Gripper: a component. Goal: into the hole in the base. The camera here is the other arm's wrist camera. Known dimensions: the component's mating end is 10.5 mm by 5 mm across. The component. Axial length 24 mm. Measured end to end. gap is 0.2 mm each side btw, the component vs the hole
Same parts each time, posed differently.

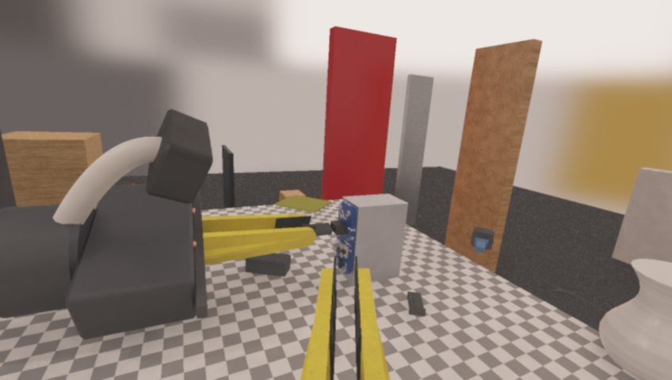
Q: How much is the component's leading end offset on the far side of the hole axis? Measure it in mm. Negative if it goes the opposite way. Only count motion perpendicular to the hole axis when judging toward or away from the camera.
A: 1.4

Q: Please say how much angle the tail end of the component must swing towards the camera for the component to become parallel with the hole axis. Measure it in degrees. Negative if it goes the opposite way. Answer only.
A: 0
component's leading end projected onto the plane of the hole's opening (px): (332, 228)
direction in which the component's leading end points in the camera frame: [0.91, -0.05, 0.41]

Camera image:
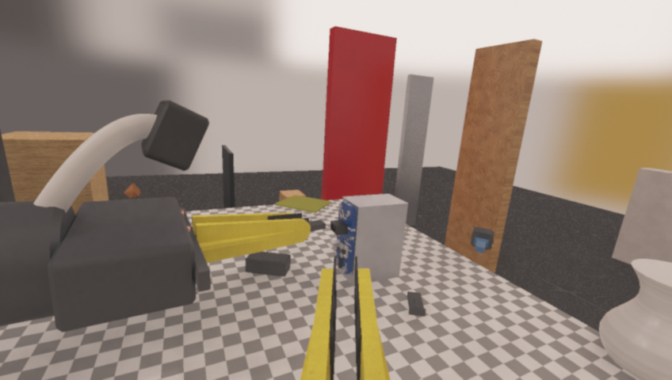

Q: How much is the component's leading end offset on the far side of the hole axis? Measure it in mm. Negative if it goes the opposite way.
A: 1.2

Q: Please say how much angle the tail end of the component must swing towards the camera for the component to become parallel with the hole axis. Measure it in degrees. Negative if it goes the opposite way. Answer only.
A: -5
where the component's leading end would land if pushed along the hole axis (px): (332, 223)
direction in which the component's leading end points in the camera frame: [0.86, -0.12, 0.50]

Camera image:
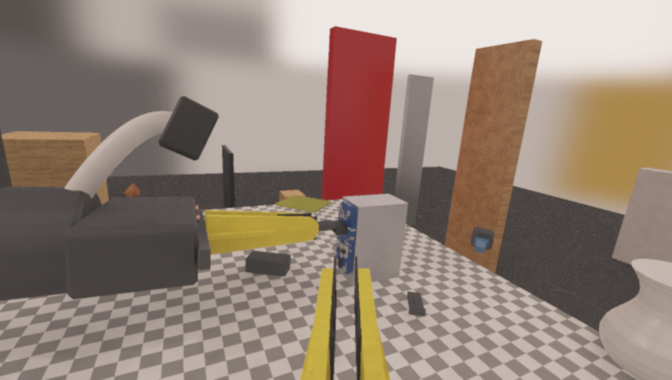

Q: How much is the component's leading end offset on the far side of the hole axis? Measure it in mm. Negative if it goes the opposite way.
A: -1.7

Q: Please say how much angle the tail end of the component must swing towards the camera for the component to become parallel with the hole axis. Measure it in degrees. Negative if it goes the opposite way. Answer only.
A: 3
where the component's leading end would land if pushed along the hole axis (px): (333, 224)
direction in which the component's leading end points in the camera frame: [0.92, -0.11, 0.38]

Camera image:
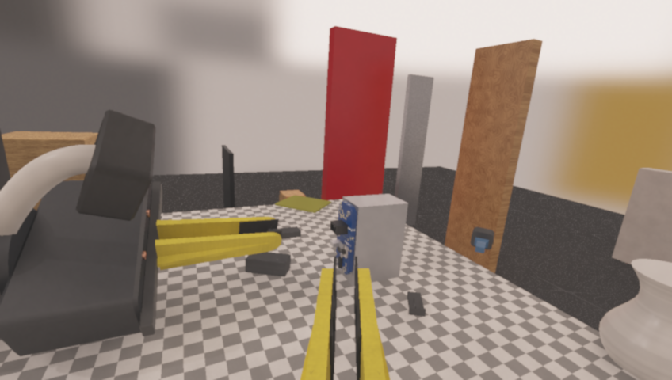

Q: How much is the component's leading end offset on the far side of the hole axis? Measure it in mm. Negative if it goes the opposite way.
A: 0.0

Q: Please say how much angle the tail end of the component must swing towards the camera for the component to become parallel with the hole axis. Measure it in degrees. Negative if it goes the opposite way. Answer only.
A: 0
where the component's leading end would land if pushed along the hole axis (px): (333, 227)
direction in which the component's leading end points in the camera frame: [0.91, -0.05, 0.42]

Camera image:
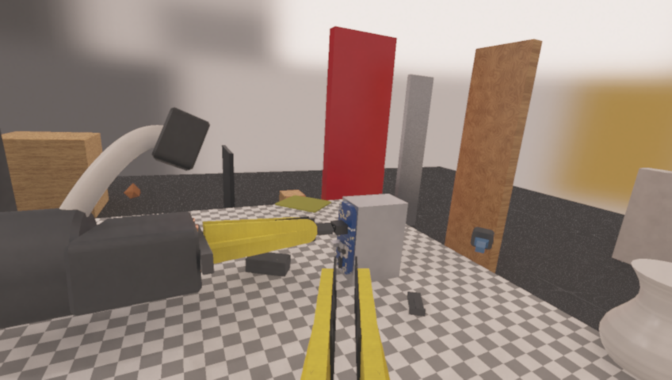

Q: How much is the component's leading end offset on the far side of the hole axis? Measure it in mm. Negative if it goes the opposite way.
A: 0.0

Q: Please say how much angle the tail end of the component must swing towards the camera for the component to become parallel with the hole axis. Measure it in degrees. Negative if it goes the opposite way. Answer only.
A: 3
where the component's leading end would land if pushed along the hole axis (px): (333, 228)
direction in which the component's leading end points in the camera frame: [0.93, -0.03, 0.36]

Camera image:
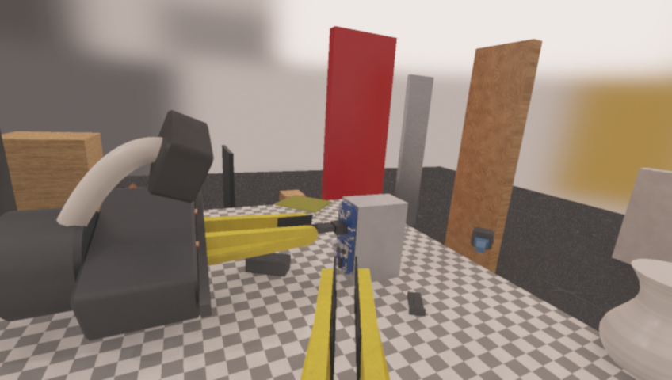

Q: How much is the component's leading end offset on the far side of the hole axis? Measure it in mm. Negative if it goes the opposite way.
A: 1.7

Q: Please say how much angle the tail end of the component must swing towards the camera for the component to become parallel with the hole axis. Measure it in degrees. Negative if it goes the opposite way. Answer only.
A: -2
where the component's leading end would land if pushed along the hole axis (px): (332, 226)
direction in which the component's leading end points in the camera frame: [0.89, -0.06, 0.45]

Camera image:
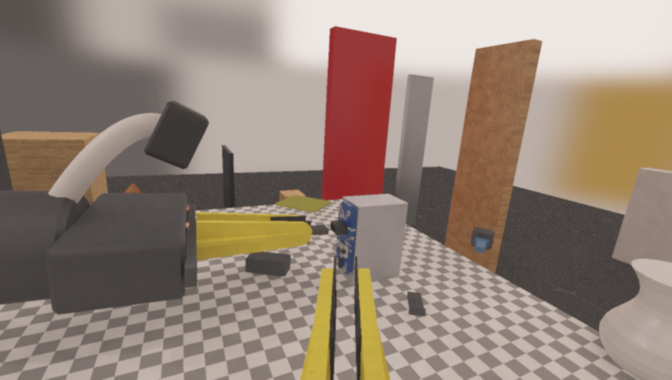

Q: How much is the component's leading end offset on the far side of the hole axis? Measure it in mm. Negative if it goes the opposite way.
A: -1.6

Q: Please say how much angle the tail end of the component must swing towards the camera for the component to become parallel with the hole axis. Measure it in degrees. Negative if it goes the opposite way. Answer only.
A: -1
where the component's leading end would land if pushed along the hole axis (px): (334, 228)
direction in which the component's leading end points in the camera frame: [0.90, 0.00, 0.43]

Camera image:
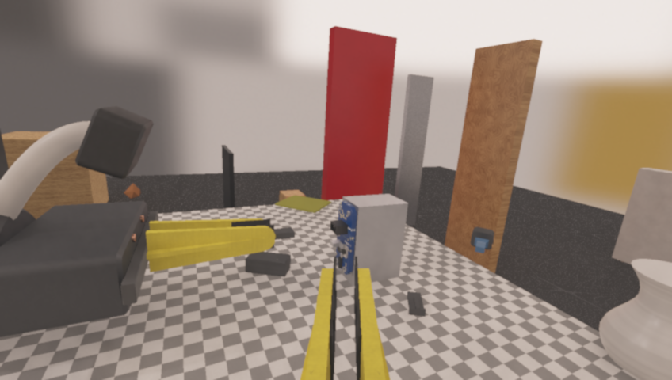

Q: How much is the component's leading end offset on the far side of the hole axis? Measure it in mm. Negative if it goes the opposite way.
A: 0.0

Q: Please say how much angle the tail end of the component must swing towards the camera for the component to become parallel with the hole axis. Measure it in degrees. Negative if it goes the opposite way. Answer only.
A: 0
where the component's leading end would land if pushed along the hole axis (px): (333, 227)
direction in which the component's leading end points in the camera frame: [0.91, -0.05, 0.41]
